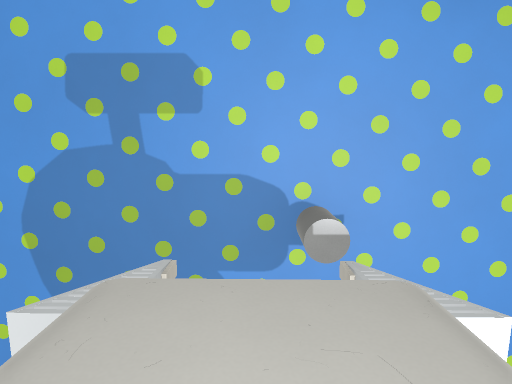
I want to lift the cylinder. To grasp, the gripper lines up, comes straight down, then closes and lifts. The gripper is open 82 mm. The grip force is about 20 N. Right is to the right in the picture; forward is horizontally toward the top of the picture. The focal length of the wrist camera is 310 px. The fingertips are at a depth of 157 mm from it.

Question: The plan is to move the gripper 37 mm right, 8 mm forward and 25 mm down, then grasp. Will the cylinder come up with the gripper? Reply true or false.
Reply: true

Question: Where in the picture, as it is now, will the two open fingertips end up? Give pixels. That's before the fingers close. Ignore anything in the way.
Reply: (251, 237) and (393, 238)

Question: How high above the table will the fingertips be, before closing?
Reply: 21 mm
